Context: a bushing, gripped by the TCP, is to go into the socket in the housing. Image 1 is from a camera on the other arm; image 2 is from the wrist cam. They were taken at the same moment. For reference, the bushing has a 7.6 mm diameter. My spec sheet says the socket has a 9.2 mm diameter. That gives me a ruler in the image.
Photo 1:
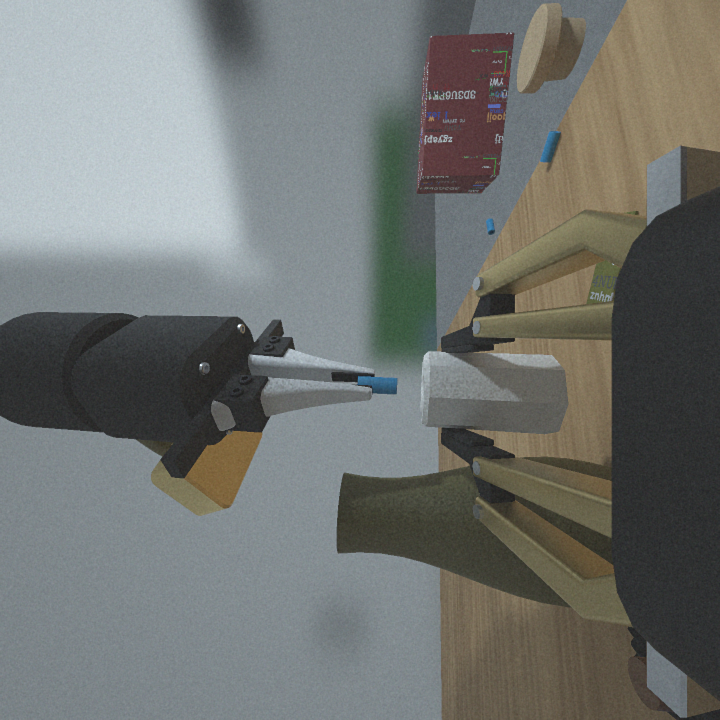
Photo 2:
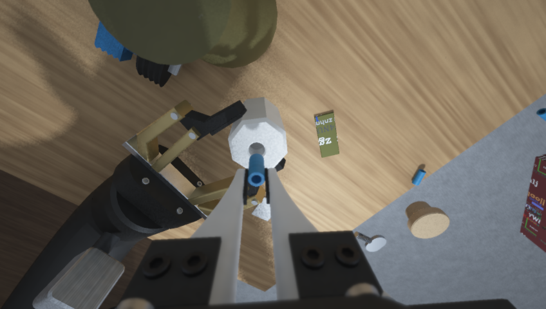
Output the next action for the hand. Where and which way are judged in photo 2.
It's lined up and straight, so guide it straight in.
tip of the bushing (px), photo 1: (396, 386)
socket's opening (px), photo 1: (422, 387)
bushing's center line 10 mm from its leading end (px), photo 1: (374, 385)
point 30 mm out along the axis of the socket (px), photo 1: (356, 384)
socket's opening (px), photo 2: (256, 150)
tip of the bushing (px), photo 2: (256, 160)
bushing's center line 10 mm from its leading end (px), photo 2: (256, 170)
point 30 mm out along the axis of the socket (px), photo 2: (256, 180)
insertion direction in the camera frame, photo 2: [-0.06, -0.44, 0.90]
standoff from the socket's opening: 11 mm
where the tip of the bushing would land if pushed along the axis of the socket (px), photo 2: (256, 150)
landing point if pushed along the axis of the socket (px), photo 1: (422, 387)
